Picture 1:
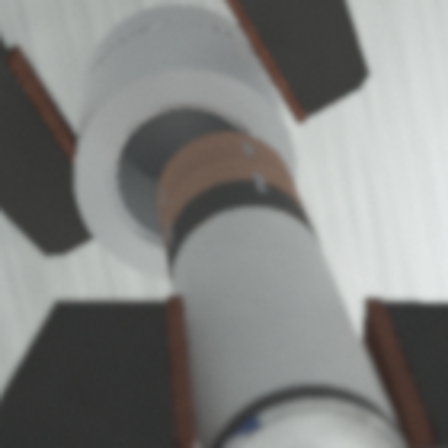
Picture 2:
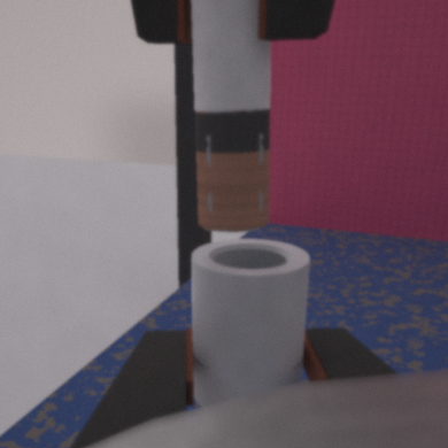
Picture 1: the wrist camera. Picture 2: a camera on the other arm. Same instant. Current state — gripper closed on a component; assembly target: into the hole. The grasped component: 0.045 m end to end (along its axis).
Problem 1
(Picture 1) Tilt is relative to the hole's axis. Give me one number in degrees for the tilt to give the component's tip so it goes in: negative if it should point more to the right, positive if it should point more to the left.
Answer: -2°

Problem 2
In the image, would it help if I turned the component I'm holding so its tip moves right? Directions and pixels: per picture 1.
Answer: Yes

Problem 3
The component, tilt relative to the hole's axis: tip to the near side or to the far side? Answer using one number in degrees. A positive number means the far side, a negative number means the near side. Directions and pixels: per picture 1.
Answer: -1

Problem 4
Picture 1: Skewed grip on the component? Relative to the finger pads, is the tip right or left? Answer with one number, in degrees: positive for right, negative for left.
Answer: -2
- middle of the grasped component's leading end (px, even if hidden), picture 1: (225, 195)
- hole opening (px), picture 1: (186, 177)
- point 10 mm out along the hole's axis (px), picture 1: (191, 221)
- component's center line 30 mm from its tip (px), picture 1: (276, 371)
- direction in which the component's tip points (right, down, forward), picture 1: [-0.06, -0.35, 0.94]
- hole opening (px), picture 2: (250, 255)
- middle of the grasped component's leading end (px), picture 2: (233, 224)
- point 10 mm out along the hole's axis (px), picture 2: (251, 189)
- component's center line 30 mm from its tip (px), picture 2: (231, 3)
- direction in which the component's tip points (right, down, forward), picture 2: [0.04, 0.94, 0.33]
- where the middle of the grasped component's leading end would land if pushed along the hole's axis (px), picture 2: (233, 252)
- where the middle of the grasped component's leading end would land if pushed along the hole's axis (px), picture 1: (221, 177)

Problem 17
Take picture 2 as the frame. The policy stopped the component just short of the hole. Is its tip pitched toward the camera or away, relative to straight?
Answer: Its tip is pitched toward the camera.

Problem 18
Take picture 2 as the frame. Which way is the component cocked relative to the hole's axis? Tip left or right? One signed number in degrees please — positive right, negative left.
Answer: 2

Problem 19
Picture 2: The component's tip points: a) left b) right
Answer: b
